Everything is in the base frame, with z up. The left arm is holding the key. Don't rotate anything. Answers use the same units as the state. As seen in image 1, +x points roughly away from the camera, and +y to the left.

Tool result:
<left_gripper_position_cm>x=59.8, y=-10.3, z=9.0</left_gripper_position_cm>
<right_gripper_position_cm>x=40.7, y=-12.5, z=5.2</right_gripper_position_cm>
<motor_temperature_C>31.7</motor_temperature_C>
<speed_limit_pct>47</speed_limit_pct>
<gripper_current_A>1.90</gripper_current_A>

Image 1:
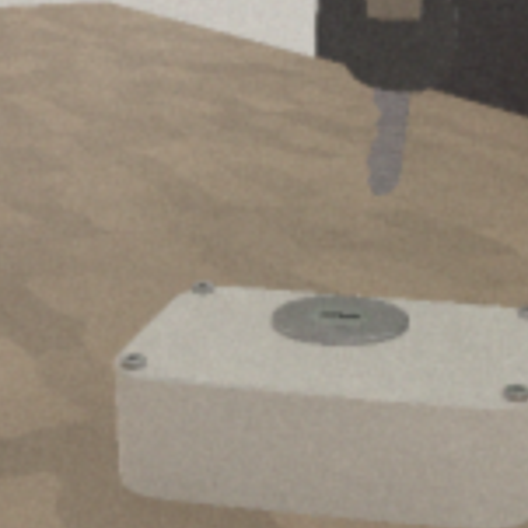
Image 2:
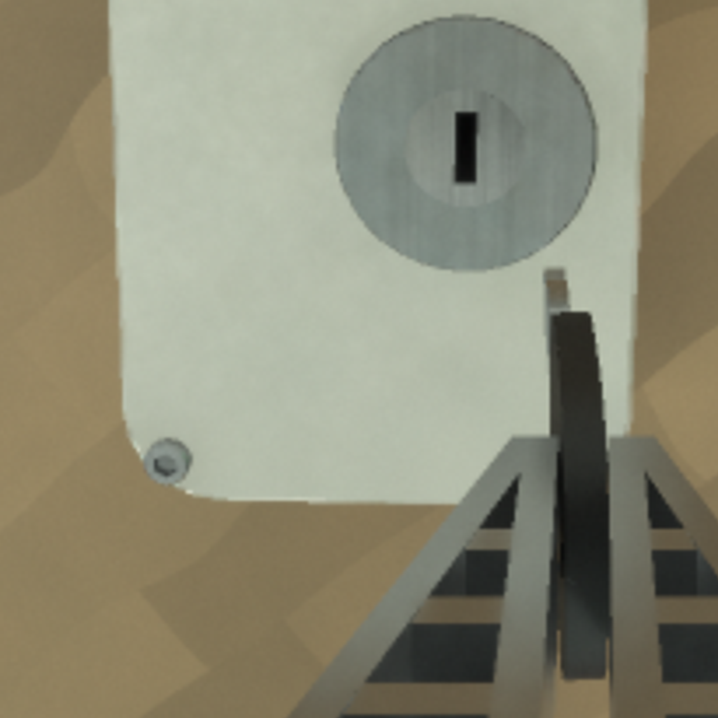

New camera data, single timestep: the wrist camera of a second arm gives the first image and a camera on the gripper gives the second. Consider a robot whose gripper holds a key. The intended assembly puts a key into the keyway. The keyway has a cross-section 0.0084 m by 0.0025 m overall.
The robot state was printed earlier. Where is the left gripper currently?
x=59.8, y=-10.3, z=9.0
